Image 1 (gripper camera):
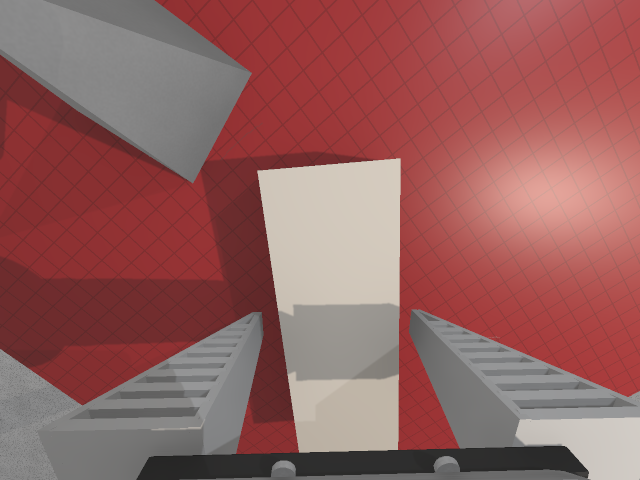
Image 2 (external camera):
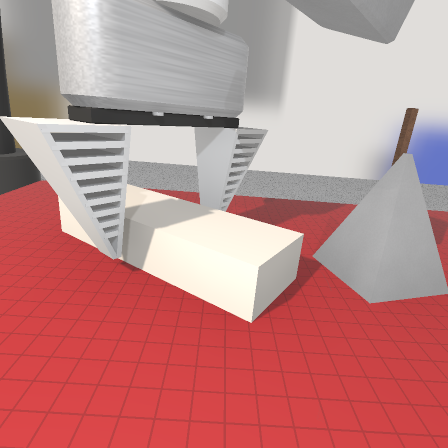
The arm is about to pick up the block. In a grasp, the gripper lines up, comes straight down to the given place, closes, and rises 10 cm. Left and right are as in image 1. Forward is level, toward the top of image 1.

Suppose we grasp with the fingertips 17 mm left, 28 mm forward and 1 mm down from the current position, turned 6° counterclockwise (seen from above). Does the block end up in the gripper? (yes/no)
no
